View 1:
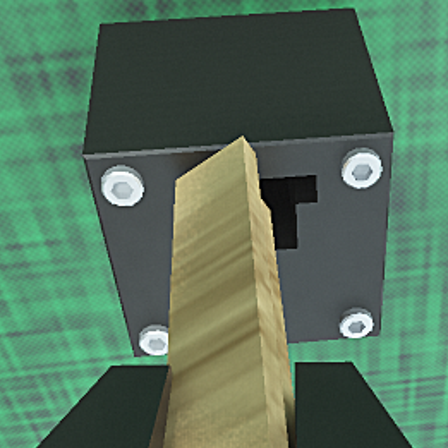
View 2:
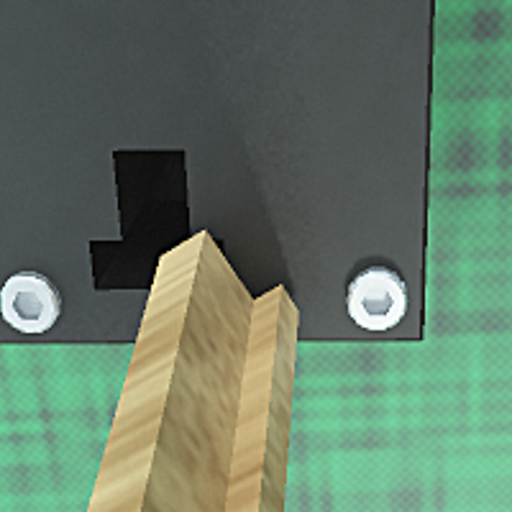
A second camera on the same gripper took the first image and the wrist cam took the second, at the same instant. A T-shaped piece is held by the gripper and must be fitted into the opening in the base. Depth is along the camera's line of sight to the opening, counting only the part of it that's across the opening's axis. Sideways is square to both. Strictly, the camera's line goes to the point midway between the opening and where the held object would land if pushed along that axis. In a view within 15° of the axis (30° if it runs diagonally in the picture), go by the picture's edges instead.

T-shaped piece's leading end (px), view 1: [232, 189]
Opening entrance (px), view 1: [274, 215]
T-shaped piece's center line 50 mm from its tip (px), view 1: [244, 380]
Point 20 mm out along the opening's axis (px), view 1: [283, 290]
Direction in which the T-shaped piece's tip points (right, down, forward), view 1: [-0.10, -0.67, 0.74]
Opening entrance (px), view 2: [154, 221]
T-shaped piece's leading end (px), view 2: [217, 291]
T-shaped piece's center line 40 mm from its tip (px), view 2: [178, 489]
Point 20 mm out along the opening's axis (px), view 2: [126, 275]
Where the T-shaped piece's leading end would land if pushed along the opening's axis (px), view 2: [218, 286]
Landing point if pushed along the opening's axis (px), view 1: [232, 182]
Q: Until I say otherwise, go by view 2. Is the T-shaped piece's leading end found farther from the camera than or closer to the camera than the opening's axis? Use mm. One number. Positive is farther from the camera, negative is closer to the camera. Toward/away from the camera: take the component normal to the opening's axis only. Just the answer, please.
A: 3.7
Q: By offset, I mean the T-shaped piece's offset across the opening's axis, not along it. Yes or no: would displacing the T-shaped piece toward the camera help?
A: Yes
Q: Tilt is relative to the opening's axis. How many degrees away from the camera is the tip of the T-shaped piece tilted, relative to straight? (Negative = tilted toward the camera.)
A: -6.5°
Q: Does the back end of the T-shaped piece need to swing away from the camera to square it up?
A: No
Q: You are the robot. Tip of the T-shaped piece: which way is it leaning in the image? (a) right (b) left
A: b
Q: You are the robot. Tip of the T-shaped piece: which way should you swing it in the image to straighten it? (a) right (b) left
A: a
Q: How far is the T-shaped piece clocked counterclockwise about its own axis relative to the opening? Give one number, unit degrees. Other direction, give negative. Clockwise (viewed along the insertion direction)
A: 30.2
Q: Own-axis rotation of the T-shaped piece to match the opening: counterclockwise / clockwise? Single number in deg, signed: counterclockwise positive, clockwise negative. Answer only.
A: -30.2
